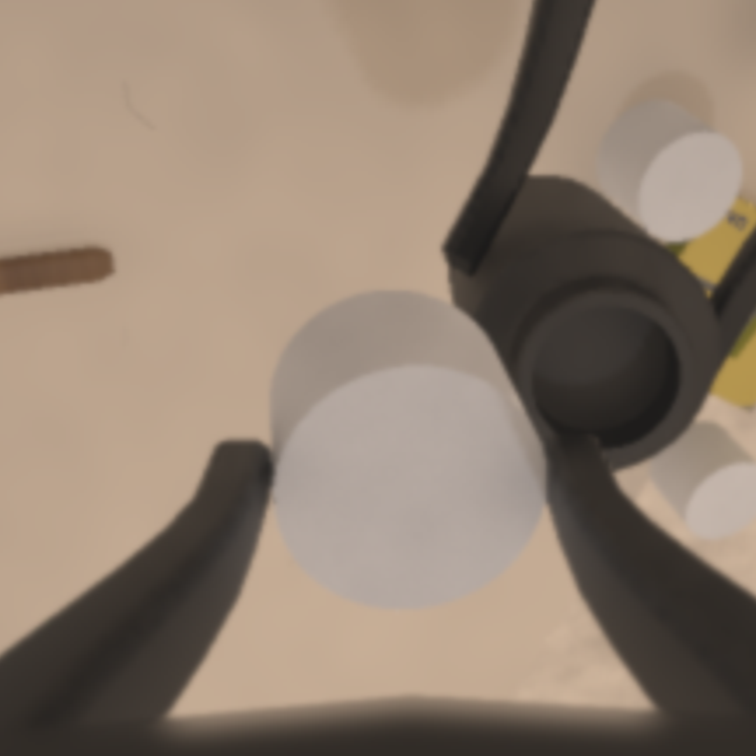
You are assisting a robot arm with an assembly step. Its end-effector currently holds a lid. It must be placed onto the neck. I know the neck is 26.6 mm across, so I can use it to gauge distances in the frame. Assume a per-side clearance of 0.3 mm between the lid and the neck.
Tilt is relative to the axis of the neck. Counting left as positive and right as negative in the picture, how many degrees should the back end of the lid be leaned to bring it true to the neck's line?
4°
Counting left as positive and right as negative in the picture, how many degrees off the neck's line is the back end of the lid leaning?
-4°
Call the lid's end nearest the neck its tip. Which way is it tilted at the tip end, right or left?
left
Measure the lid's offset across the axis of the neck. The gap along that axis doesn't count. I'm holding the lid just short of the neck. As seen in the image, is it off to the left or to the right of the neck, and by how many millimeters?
To the left, 30.0 mm
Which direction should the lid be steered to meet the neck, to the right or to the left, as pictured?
It should be steered to the right.
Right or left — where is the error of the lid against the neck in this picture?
Left
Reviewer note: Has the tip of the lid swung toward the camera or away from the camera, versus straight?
The tip has swung 9° toward the camera.
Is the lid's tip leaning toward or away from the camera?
It's leaning toward the camera.
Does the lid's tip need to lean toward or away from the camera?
It needs to lean away from the camera.
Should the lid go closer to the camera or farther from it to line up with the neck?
Farther
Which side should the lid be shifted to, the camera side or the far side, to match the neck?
The far side, 10.6 mm.
